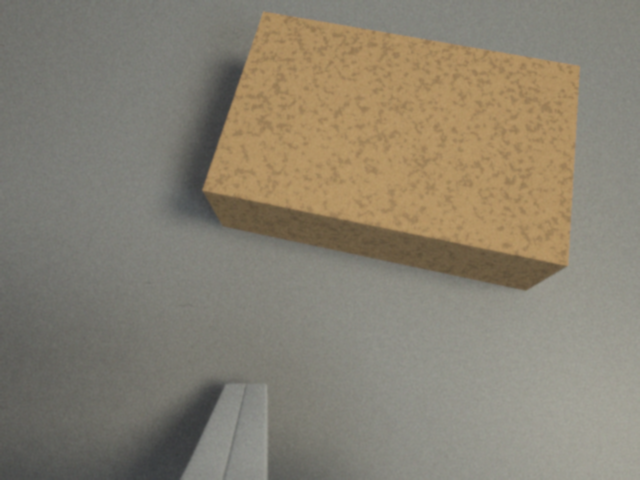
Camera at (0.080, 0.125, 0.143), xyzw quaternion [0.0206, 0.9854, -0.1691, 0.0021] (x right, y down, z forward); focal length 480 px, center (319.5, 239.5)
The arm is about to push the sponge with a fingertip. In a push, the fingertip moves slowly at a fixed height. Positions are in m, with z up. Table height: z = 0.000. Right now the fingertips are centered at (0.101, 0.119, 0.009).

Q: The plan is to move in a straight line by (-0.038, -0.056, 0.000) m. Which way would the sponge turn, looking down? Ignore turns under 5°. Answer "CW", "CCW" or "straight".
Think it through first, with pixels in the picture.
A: The push goes from (246, 388) to (372, 191).
In the picture, it goes mostly up.
The center of mass is at (393, 149). Projected to the push's height, it's at (391, 157).
The push's line passes through the center of mass.
Pushing up, through the center of mass, slides it with almost no turn.
Answer: straight
